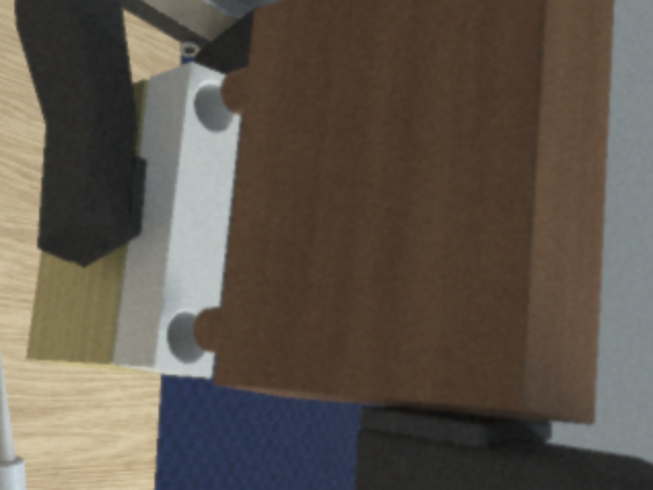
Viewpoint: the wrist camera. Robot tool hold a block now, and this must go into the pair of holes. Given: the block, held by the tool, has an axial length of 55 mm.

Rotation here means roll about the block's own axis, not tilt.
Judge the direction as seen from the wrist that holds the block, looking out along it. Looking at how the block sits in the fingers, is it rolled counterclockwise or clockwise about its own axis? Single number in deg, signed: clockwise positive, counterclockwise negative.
7
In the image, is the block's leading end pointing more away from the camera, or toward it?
away
